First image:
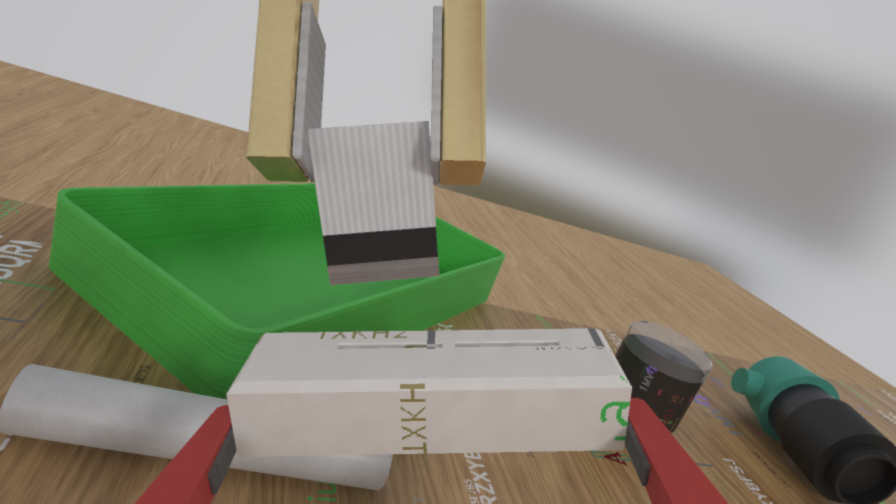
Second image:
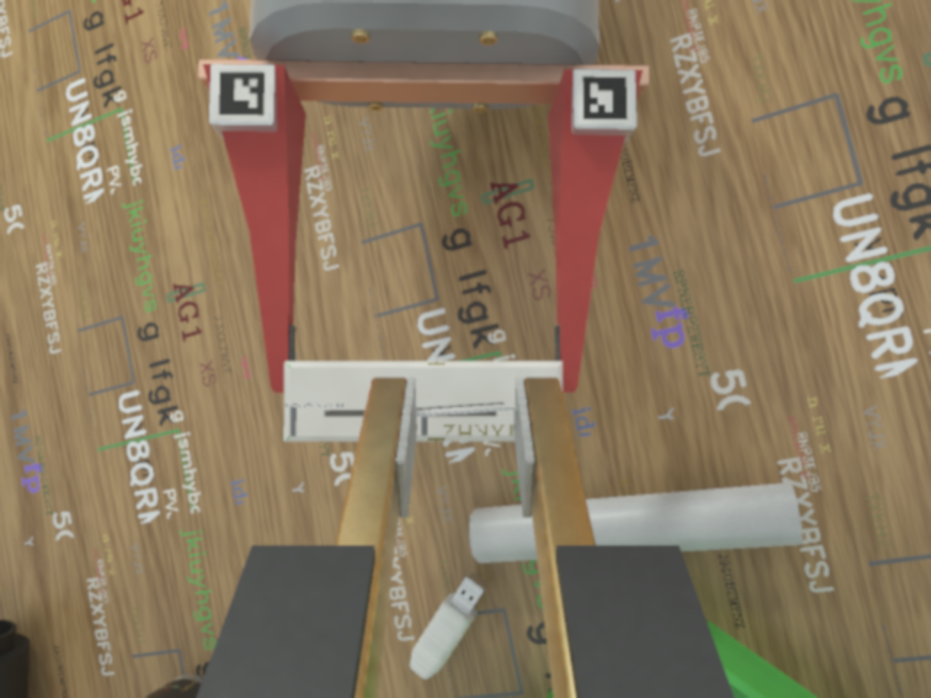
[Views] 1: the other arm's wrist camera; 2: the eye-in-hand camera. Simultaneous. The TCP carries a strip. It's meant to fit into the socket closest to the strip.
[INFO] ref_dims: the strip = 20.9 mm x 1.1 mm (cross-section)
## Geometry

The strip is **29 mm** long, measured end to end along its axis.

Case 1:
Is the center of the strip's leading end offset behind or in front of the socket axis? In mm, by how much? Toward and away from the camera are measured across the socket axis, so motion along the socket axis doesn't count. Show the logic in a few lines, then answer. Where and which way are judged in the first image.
Leading end at [385, 279], socket at [389, 345]
Gap along the axis ≈ 15.8 mm
Pushed straight in, it lands at [388, 351]
Its miss has a component of 5.8 px toward the viewer
Scale that way ≈ 2.51 px/mm
Offset = 5.8 / 2.51 = 2.3 mm
Answer: in front, 2.3 mm
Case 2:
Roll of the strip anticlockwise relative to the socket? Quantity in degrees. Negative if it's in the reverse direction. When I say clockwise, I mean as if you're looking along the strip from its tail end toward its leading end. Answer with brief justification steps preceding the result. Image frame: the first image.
Across its leading end, its midline runs from [330, 284] to [439, 275]
Matched to the socket, that would run from [330, 282] to [439, 276]
So it's rolled about 4° anticlockwise
Answer: 4
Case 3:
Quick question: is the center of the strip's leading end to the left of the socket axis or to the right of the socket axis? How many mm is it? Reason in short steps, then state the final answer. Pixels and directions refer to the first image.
Leading end at [385, 279], socket at [389, 345]
Gap along the axis ≈ 15.8 mm
Pushed straight in, it lands at [388, 351]
Its miss has a component of 1.1 px to the left
Scale that way ≈ 4.92 px/mm
Offset = 1.1 / 4.92 = 0.2 mm
Answer: left, 0.2 mm
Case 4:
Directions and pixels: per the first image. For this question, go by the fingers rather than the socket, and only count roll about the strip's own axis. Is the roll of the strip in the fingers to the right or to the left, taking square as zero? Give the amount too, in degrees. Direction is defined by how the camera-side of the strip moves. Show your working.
Across its leading end, its midline runs from [330, 284] to [439, 275]
Square in the fingers, that would run from [330, 282] to [439, 276]
So it's rolled about 4° to the right
Answer: right, 4°
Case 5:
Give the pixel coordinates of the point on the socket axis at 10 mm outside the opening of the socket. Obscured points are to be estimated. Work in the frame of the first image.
[387, 301]
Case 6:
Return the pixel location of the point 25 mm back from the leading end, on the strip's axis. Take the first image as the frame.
[371, 149]
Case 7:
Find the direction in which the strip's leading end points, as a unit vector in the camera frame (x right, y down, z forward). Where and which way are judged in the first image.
[0.05, 0.93, 0.36]
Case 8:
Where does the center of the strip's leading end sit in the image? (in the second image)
[457, 406]
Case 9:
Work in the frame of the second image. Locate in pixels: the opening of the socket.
[456, 413]
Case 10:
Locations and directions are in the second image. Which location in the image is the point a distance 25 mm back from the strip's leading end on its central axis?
[465, 410]
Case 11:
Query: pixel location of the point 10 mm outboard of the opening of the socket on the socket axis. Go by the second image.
[457, 415]
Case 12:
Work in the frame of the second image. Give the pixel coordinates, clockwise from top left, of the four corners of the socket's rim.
[416, 410], [496, 410], [496, 416], [416, 416]
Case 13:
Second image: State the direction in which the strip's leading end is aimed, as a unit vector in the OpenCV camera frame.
[-0.08, 0.05, 1.00]
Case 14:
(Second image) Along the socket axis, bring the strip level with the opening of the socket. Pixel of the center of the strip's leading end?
[456, 404]
